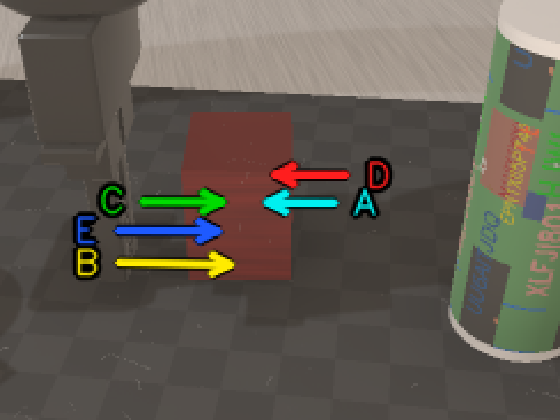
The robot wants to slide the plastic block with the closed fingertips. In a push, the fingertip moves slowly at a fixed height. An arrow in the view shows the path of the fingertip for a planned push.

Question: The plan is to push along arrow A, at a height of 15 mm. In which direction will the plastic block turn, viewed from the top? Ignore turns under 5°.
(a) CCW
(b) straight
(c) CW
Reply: a

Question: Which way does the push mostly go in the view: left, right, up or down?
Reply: left

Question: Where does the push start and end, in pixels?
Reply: From (334, 202) to (267, 202)
